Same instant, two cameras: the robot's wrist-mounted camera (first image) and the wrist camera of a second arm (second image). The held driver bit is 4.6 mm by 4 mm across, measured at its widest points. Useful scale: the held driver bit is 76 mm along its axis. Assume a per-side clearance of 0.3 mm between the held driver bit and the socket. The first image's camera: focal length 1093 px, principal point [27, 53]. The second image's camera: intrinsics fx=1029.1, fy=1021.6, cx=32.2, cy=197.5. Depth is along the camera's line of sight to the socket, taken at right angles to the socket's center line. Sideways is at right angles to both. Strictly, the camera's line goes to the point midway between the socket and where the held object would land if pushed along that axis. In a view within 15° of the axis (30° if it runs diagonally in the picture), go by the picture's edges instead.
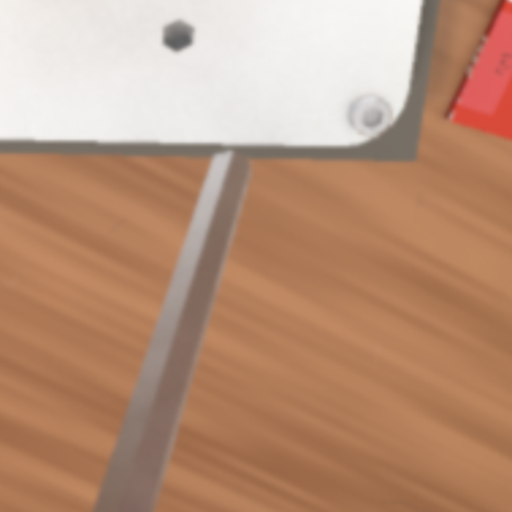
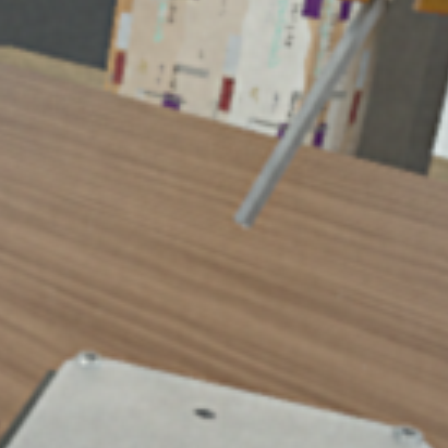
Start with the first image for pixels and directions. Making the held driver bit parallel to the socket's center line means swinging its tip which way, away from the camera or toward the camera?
Away

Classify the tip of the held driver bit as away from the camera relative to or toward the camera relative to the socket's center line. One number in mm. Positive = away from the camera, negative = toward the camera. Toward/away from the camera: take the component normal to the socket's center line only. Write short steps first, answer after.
The first image: tip at [232, 165], socket at [178, 35]
The second image: tip at [241, 224], socket at [205, 413]
Let g be the gap along the axis, d the offset away from the first image's camera, and s the offset to the right in the first image
s ≈ -0.2 mm
In the first image it looks 15.3 mm out along the axis: 0.33 g + 0.94 d = 15.3
In the second image it looks 40.5 mm out along the axis: 0.9 g + 0.39 d - 0.17 s = 40.5
Solving: g = 44.7 mm, d = 0.6 mm
So: 0.6
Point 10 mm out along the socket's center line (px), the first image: [187, 57]
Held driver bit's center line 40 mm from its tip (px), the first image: [140, 457]
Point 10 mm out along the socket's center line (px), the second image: [212, 373]
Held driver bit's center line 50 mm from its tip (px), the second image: [365, 17]
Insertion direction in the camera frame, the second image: [-0.13, 0.96, 0.26]
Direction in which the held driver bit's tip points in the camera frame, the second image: [-0.49, 0.86, 0.11]
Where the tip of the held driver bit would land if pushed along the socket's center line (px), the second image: [204, 412]
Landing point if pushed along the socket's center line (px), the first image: [178, 40]

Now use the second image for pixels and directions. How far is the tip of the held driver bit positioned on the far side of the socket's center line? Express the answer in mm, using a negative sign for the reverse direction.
0.7

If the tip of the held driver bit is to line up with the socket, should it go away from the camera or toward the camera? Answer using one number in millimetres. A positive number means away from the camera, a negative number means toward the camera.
-0.7

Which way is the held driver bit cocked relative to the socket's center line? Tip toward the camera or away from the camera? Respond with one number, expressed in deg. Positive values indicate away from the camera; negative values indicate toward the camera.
-13

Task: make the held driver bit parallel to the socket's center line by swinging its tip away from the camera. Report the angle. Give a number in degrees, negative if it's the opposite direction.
13
